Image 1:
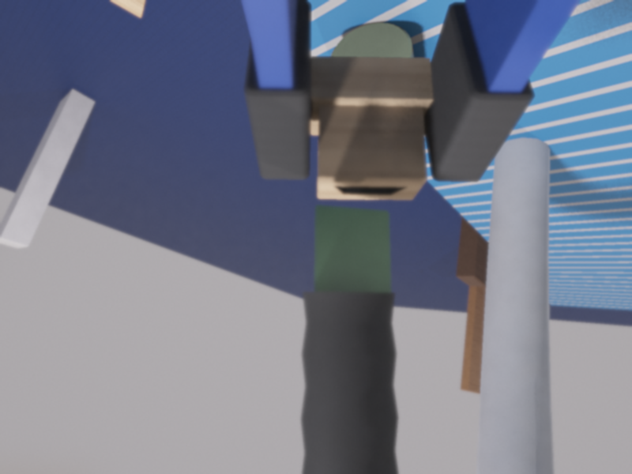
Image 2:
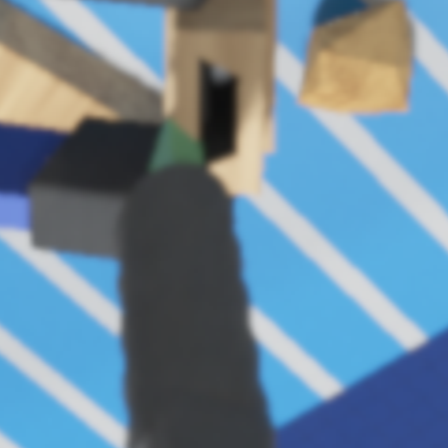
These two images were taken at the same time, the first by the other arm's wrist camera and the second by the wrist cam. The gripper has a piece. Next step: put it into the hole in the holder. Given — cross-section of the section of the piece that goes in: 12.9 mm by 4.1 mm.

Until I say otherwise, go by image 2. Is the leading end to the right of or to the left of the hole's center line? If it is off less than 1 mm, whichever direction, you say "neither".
left

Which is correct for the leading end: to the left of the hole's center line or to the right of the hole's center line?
left

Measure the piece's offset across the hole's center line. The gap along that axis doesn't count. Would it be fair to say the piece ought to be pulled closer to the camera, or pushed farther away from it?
pulled

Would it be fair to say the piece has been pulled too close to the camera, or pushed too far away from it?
pushed

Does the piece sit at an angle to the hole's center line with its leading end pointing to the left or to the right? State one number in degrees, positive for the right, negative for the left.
-5

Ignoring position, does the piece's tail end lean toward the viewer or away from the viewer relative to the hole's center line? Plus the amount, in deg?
1 degree toward

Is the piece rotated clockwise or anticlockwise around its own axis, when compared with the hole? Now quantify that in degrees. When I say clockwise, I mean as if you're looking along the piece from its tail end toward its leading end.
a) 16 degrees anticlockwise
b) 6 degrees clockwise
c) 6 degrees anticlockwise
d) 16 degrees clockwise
d

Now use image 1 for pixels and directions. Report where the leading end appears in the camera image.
[348, 210]

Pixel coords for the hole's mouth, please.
[369, 190]

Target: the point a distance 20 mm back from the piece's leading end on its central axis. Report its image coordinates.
[349, 334]

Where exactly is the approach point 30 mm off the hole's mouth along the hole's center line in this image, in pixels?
[373, 363]

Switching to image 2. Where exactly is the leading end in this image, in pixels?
[168, 173]

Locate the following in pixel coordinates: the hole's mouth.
[218, 116]

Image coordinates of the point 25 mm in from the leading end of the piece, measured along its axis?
[181, 285]

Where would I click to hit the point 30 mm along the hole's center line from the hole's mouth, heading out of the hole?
[212, 244]

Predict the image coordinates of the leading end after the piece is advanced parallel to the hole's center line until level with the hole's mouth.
[170, 151]

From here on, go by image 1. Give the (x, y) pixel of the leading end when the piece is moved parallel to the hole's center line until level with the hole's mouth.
[348, 179]
